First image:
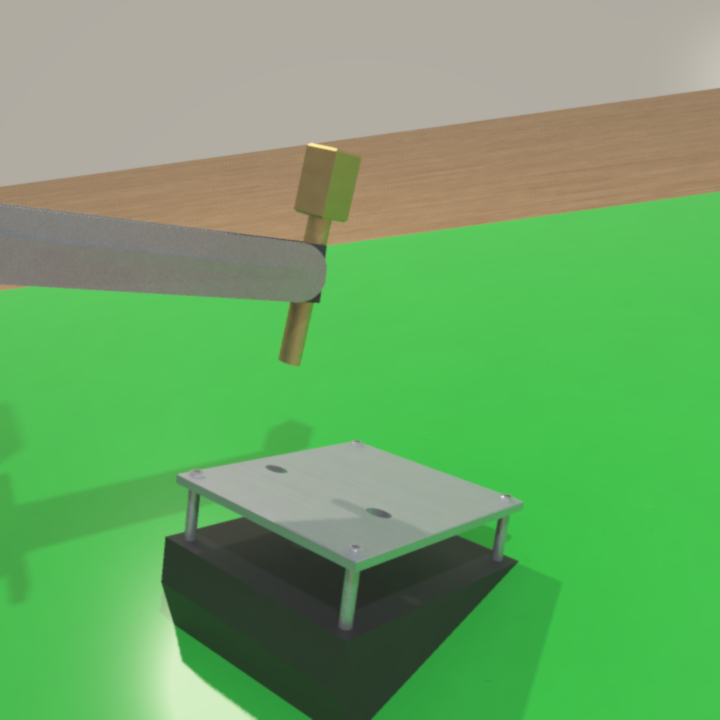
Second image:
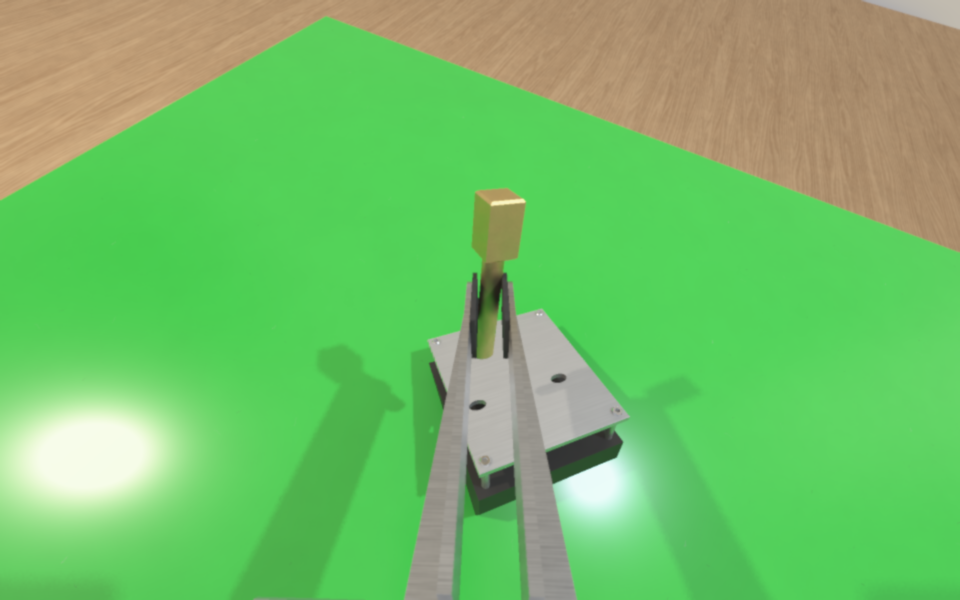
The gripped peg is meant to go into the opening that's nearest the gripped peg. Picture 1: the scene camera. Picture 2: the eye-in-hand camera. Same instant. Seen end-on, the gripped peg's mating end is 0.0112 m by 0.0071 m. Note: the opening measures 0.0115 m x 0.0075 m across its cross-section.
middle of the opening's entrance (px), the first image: [276, 469]
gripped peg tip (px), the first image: [289, 362]
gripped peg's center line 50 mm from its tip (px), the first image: [314, 244]
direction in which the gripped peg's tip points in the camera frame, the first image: [-0.22, 0.95, 0.21]
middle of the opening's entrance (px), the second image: [477, 405]
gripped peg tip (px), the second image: [483, 354]
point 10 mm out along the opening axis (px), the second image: [477, 395]
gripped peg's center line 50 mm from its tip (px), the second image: [491, 275]
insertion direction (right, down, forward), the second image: [0.02, 0.78, 0.63]
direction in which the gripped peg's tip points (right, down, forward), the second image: [-0.06, 0.81, 0.58]
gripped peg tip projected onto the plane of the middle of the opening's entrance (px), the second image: [484, 407]
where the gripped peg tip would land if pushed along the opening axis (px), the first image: [276, 472]
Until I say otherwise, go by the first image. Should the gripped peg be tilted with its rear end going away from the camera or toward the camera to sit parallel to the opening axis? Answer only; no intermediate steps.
away
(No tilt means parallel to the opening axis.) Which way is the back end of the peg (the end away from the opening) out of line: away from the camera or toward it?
Toward it
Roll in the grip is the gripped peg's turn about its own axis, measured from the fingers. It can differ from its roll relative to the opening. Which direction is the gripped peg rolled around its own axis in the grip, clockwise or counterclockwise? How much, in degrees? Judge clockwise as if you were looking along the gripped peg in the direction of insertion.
counterclockwise, 25°
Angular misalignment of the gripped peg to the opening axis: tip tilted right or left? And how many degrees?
left, 5°
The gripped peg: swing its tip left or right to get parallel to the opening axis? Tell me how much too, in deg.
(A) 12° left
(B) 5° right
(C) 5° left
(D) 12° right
B
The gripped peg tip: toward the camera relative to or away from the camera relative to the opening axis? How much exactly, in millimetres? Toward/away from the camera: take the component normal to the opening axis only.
toward, 5 mm
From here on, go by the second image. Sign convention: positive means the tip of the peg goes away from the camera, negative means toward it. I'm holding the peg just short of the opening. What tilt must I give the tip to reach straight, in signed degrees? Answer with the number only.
4
